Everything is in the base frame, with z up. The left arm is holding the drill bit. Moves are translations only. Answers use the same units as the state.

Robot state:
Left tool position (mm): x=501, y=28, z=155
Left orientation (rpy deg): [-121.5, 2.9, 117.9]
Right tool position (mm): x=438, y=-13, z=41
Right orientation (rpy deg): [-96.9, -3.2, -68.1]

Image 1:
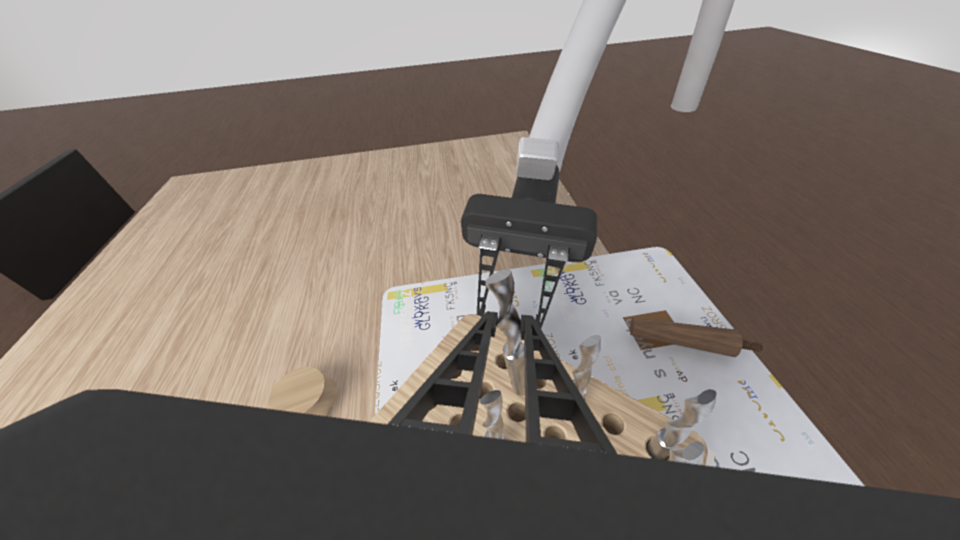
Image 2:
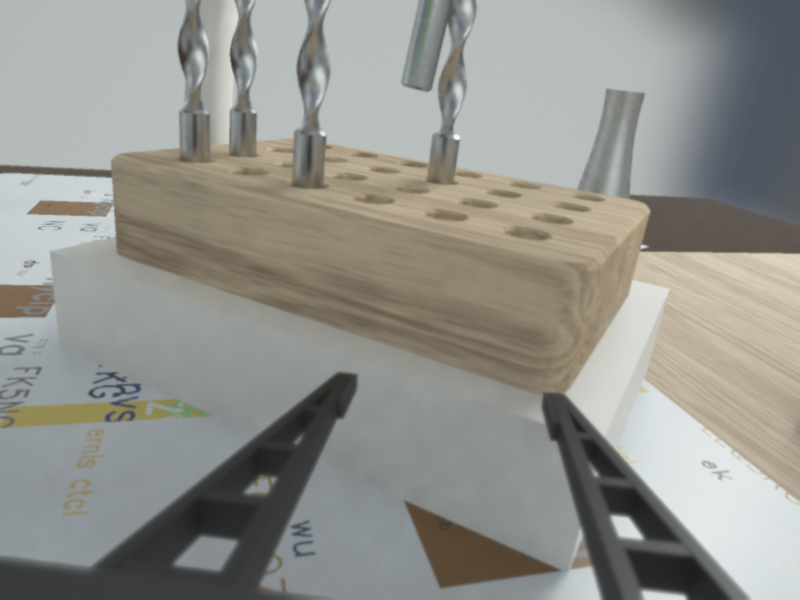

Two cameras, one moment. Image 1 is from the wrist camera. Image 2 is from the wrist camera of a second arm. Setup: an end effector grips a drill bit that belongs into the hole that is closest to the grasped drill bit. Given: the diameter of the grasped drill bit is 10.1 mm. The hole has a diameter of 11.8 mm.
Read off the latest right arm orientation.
[-96.9, -3.2, -68.1]
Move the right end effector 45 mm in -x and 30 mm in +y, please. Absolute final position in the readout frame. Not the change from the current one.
x=393, y=17, z=41
